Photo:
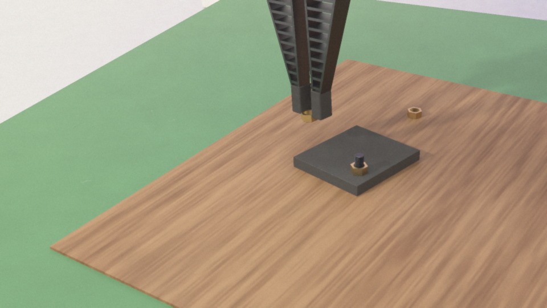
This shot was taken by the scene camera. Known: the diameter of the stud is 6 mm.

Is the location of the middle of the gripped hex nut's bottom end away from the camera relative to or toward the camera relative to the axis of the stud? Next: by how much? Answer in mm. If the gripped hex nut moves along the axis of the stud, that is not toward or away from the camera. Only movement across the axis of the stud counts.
away, 31.4 mm

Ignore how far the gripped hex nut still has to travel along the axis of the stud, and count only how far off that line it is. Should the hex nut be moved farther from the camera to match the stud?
No

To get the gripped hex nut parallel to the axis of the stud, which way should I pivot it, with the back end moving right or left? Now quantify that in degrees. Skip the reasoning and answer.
right, 2.7°

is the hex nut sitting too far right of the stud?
no

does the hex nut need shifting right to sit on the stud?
yes
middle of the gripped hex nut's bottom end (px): [309, 119]
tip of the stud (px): [359, 154]
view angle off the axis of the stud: 61.4°
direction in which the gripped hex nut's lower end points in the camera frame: [0.07, 0.91, 0.41]
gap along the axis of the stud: 8.7 mm
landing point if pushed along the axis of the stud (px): [309, 131]
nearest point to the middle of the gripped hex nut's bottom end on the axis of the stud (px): [359, 142]
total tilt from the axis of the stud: 4.9°
